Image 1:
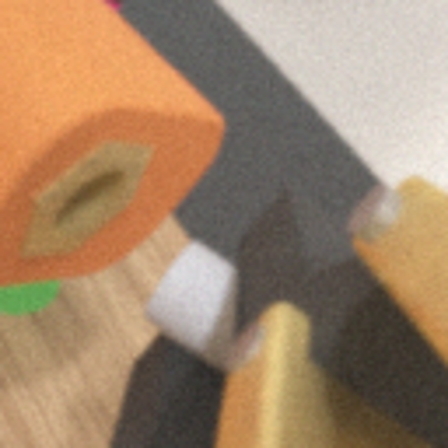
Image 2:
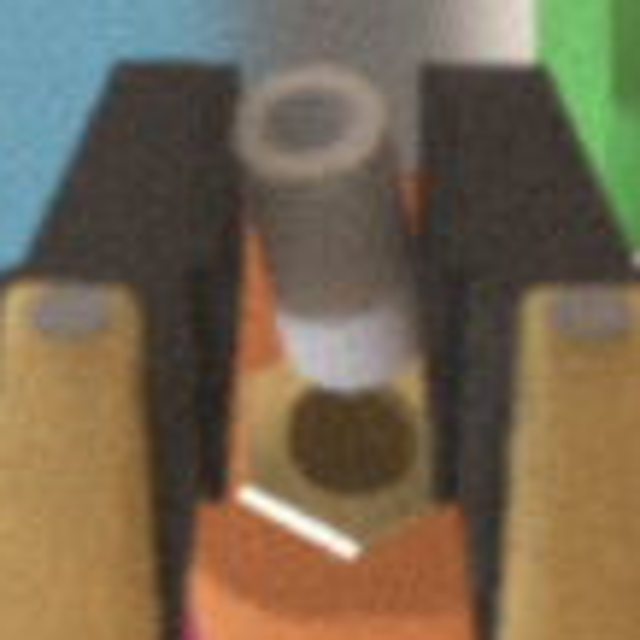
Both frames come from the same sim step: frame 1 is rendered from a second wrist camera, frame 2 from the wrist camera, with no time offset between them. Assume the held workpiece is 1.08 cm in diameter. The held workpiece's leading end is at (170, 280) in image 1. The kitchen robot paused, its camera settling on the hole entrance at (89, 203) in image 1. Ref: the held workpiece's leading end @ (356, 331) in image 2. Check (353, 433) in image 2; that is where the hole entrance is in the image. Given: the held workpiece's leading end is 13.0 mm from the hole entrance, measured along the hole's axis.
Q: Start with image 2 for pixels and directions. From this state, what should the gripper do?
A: Tilt the held workpiece's back end 10 deg right and 12 deg closer to the camera, pivoting on its leading end. Move the held workpiece 2 mm closer to the camera. Then slide it straight in.

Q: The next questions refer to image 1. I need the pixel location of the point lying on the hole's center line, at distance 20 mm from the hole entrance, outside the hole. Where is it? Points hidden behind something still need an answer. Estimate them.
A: (200, 325)

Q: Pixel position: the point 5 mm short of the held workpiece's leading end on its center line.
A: (205, 304)

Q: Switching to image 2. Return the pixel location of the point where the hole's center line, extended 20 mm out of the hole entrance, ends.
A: (357, 317)

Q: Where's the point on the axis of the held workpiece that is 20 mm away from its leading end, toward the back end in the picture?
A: (311, 139)

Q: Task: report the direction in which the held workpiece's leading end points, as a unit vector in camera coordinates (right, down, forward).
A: [0.17, 0.79, 0.59]

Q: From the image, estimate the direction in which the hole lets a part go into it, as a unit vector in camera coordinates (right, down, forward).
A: [0.01, 0.65, 0.76]

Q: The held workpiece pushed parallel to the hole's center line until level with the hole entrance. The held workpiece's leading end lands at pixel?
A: (354, 405)

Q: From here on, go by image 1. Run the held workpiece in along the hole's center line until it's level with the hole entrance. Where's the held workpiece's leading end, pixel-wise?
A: (100, 203)

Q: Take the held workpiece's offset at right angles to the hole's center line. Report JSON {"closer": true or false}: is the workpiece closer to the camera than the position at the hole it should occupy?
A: {"closer": false}

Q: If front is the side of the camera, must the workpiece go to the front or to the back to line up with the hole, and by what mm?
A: To the front, 2 mm.

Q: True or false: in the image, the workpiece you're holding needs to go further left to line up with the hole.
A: True

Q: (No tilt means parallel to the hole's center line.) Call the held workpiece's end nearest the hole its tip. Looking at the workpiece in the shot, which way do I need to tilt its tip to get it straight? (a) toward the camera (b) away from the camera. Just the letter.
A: b

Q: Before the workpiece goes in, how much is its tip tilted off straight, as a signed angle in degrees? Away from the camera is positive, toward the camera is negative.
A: -8°
